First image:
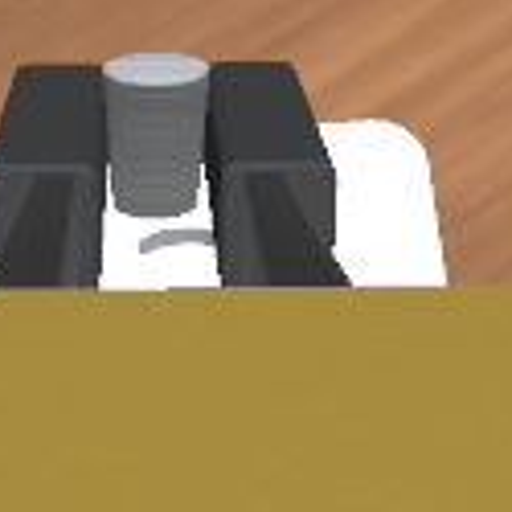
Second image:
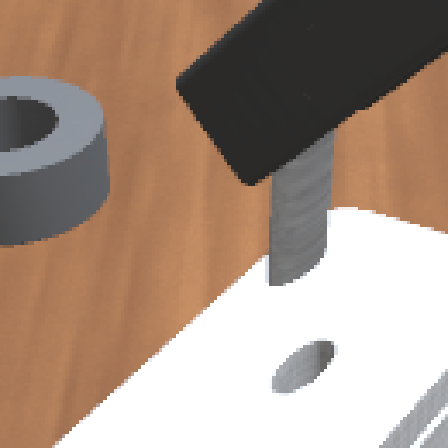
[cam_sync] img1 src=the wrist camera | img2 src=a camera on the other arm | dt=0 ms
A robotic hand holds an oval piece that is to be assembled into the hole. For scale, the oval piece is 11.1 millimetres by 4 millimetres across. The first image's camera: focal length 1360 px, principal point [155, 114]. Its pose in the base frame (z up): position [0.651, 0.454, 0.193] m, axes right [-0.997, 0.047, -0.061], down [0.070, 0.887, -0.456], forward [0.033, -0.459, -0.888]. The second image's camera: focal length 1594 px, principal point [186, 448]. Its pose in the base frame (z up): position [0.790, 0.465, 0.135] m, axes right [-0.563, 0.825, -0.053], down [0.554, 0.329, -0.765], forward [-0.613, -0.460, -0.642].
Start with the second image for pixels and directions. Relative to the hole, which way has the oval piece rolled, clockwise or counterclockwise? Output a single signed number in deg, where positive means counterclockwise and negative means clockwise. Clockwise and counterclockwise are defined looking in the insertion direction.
-2

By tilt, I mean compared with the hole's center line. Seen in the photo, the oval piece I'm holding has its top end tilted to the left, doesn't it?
No

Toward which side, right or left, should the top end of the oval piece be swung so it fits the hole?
left

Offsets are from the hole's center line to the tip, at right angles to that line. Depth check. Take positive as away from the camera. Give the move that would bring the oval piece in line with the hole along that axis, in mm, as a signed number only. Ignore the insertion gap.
+2.7

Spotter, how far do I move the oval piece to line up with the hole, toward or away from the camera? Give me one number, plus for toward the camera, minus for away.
-2.7 mm
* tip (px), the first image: [155, 204]
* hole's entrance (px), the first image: [181, 245]
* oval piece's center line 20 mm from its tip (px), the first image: [155, 142]
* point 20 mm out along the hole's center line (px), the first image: [174, 187]
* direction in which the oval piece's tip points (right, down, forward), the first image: [0.00, 0.43, 0.90]
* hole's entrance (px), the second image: [303, 366]
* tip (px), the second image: [296, 266]
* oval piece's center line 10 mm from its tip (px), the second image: [301, 190]
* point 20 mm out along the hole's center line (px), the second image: [302, 228]
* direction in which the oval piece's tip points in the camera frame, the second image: [-0.01, 0.79, 0.62]
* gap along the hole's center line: 16.7 mm
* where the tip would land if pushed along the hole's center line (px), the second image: [297, 380]
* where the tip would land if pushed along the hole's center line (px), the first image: [162, 252]

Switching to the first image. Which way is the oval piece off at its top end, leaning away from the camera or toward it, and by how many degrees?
Toward the camera, 2°

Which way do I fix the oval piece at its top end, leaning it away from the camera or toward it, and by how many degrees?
Away from the camera, 2°
